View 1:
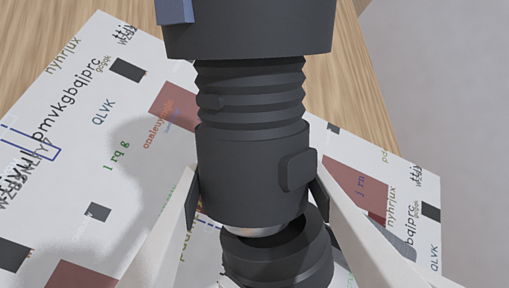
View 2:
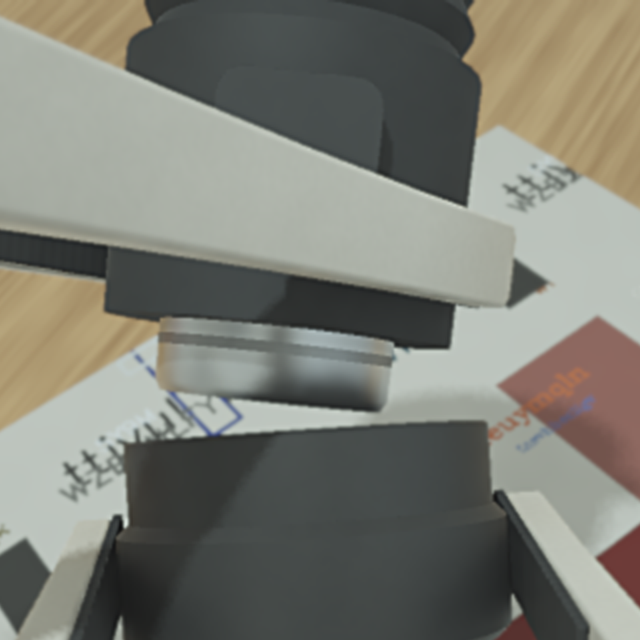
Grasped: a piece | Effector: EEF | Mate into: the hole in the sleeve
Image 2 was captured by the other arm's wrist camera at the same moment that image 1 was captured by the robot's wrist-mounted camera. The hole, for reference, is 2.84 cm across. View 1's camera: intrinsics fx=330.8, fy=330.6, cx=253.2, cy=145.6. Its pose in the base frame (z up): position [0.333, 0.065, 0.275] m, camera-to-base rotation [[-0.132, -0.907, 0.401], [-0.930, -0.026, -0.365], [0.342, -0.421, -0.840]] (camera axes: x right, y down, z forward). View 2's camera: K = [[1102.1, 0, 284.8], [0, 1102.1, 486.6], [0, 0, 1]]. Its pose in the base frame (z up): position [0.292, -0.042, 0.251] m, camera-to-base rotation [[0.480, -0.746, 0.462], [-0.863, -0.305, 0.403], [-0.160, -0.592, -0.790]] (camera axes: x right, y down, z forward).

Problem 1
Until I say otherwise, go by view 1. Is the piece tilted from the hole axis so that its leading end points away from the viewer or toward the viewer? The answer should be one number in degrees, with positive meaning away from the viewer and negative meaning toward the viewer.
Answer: -3.4

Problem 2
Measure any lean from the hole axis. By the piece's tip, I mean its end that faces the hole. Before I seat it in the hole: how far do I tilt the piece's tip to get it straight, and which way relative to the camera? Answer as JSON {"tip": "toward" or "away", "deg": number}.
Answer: {"tip": "away", "deg": 3.4}

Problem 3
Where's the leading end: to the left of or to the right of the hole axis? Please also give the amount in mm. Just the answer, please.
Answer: 5.2 mm left

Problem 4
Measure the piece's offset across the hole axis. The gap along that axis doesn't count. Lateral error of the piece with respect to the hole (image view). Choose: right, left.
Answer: Left

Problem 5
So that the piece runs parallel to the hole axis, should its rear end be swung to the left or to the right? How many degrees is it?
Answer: 9.9° left

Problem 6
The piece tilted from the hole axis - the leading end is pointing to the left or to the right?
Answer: left
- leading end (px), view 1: [255, 218]
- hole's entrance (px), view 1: [270, 224]
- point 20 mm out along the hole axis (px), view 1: [260, 180]
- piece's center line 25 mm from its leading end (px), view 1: [253, 158]
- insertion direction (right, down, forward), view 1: [0.20, 0.91, 0.37]
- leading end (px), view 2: [270, 400]
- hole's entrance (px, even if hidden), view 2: [304, 432]
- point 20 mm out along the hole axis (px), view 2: [293, 259]
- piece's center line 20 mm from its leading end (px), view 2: [287, 231]
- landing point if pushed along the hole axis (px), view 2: [272, 434]
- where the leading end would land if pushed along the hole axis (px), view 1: [257, 226]

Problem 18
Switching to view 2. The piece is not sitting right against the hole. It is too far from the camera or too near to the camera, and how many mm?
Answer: Too far from the camera, by 3.6 mm.
